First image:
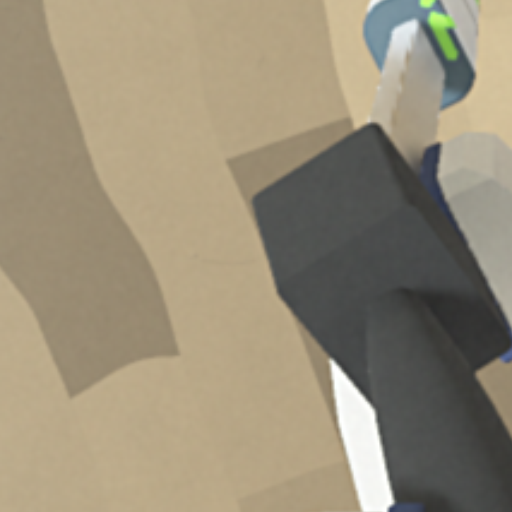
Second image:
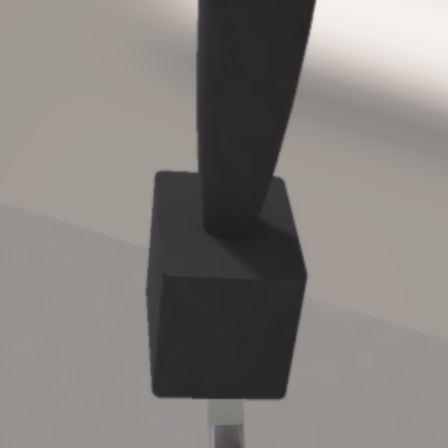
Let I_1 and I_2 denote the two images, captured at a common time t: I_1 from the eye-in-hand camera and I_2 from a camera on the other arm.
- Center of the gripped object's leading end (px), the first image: (364, 227)
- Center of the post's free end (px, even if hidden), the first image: (387, 212)
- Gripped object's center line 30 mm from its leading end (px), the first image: (447, 446)
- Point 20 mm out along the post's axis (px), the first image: (371, 290)
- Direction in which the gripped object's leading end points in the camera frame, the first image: [-0.29, -0.51, 0.81]
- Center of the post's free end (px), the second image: (225, 407)
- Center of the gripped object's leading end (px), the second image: (212, 342)
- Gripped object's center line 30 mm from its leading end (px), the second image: (249, 52)
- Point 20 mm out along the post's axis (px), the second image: (219, 206)
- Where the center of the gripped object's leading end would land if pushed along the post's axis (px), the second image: (214, 403)
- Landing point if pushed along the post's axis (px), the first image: (369, 205)

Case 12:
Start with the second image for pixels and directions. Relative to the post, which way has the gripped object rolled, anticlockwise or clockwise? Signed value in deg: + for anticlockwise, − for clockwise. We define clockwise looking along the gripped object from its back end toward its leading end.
5

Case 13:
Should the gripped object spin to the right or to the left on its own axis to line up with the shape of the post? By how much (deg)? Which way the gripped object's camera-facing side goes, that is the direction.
Left, 5°

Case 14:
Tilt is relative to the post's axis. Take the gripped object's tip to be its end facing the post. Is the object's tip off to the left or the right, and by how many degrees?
The left, 7°

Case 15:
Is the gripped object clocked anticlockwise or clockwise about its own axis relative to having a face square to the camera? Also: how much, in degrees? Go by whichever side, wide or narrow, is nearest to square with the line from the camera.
Anticlockwise, 9°

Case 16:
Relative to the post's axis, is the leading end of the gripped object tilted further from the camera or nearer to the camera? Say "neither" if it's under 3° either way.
Further

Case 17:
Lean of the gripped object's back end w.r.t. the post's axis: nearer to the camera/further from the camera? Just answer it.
Nearer

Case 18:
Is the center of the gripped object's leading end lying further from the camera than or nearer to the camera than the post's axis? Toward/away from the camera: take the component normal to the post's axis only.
Further

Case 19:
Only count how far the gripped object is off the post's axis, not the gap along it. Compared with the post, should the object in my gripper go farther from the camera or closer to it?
It should go closer to the camera.

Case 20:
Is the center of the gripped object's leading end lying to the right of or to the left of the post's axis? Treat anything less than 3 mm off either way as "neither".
neither

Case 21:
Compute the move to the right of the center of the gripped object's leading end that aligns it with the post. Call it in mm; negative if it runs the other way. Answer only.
1.0

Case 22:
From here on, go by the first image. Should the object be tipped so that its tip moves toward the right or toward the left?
Its tip should move toward the right.

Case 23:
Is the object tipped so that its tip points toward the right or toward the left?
Its tip points toward the left.

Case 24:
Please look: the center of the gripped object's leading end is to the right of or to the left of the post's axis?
Left

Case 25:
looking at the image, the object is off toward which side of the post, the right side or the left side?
the left side
